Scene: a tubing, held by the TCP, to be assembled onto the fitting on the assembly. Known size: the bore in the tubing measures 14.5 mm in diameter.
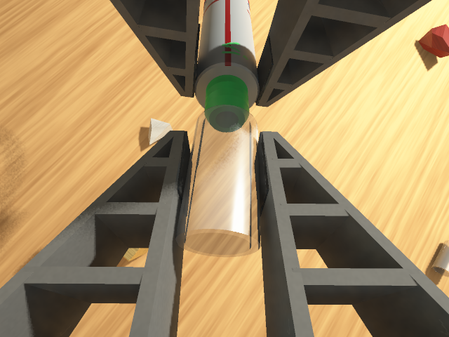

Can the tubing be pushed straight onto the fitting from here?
Not yet. Swing the tubing's rear end 3.4° to the right, pivoting on its leading end. Then guide it straight on.
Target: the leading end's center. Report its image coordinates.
(226, 128)
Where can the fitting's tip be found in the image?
(226, 120)
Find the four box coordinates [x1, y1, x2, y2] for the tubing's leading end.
[196, 104, 257, 148]
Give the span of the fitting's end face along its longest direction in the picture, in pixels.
36 px
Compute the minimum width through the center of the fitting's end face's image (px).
26 px
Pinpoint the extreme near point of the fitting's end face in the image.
(226, 105)
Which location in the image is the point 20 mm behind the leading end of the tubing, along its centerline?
(222, 186)
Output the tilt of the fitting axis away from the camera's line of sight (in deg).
43.7°
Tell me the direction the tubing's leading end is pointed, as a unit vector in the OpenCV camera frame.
[0.06, -0.82, 0.57]
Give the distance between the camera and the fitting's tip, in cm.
7.6 cm
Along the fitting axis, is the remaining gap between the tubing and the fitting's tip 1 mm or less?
No
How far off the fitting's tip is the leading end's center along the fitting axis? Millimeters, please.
4 mm
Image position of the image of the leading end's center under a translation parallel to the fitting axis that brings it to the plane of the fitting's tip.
(226, 120)
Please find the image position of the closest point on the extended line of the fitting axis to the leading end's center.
(226, 128)
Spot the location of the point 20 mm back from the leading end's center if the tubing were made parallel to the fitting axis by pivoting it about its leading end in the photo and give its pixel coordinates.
(227, 186)
